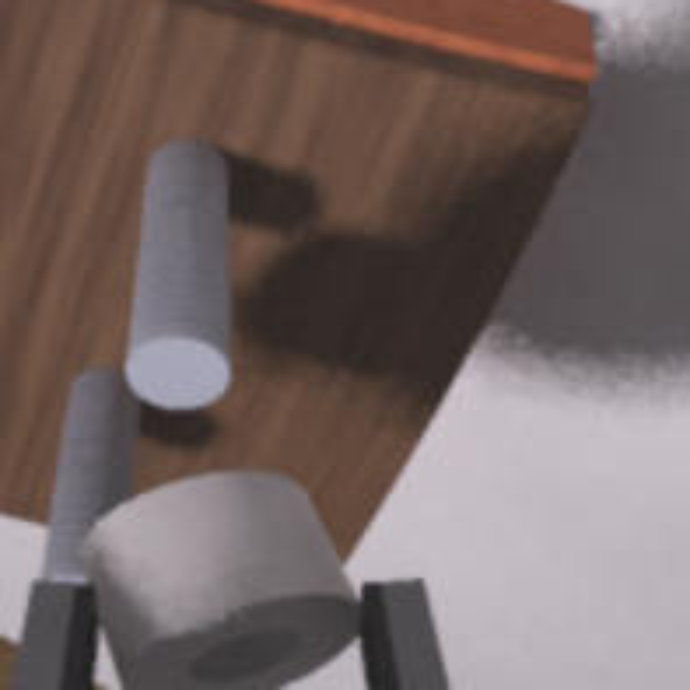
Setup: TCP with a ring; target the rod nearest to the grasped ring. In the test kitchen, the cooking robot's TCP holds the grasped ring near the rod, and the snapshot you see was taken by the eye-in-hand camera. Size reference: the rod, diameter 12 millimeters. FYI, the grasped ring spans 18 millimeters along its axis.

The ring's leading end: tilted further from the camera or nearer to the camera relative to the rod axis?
Nearer
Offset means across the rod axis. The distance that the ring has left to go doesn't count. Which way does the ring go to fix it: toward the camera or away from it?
Toward the camera, 16.0 mm.
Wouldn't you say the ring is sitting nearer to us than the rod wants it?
No
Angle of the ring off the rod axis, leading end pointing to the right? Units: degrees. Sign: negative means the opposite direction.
-18
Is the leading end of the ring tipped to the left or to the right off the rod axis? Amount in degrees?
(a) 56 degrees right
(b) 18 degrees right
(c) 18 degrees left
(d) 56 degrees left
c
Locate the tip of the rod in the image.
(177, 374)
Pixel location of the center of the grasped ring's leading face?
(195, 535)
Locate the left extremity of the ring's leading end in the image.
(79, 557)
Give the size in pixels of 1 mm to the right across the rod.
8.6
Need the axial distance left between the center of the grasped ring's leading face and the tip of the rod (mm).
12.6
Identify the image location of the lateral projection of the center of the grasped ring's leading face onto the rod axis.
(174, 446)
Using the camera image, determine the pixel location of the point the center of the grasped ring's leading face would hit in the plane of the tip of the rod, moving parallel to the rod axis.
(197, 462)
